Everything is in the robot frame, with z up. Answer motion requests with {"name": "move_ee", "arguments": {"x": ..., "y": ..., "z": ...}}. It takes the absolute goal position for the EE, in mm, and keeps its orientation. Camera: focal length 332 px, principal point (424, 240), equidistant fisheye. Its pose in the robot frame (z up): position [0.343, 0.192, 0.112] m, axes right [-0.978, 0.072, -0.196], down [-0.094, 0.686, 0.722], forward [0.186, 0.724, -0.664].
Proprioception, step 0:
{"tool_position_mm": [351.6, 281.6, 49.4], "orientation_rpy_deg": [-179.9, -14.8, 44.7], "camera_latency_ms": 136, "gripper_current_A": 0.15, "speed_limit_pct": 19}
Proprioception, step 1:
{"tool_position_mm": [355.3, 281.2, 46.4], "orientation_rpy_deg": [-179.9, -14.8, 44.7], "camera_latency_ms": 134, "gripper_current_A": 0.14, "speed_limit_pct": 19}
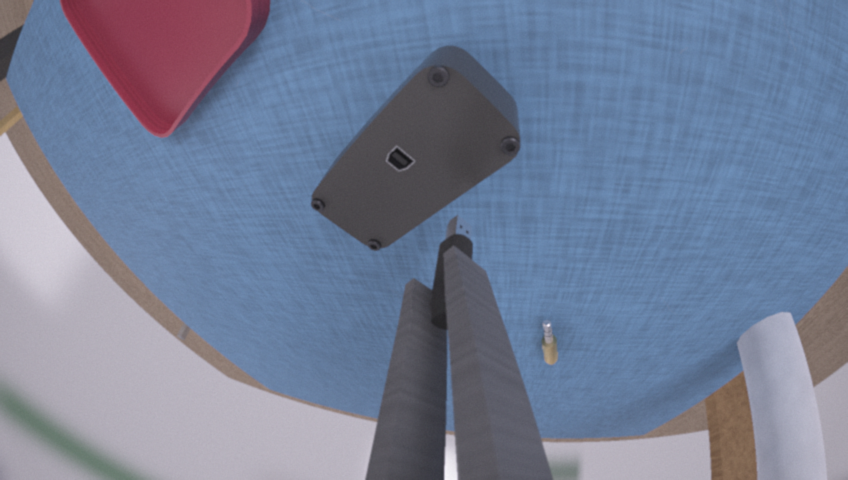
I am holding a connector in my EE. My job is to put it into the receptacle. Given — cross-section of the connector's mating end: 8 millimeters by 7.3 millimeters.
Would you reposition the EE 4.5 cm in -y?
{"name": "move_ee", "arguments": {"x": 355.3, "y": 236.2, "z": 46.4}}
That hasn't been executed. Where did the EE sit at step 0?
[351.6, 281.6, 49.4]
